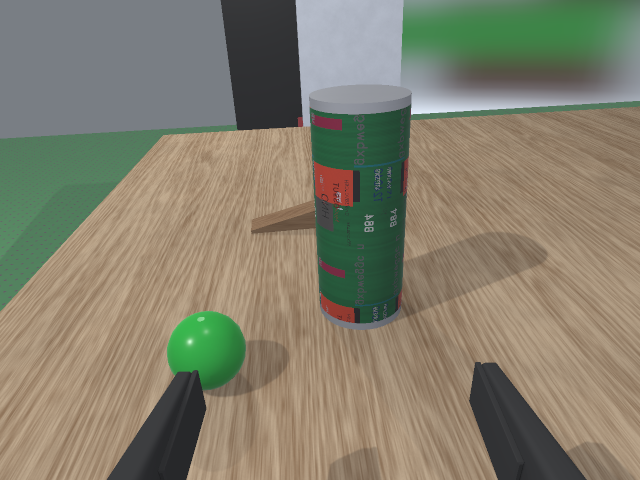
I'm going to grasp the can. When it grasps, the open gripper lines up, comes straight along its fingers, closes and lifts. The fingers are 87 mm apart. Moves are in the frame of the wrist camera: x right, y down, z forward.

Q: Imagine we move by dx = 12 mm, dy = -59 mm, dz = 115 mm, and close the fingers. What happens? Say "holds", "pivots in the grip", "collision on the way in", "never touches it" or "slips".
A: holds

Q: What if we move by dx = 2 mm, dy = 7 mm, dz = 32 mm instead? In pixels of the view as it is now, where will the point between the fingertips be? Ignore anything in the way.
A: (339, 377)

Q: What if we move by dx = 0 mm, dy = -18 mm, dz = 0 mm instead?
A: (336, 328)

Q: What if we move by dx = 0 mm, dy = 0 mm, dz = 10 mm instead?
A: (335, 375)

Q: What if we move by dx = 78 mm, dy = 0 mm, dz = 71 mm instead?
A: (492, 337)

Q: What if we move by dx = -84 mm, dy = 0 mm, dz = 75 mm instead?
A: (159, 336)

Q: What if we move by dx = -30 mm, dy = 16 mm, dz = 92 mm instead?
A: (272, 358)

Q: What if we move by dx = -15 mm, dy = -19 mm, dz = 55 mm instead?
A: (298, 303)

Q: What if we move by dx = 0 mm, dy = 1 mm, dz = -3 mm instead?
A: (336, 390)
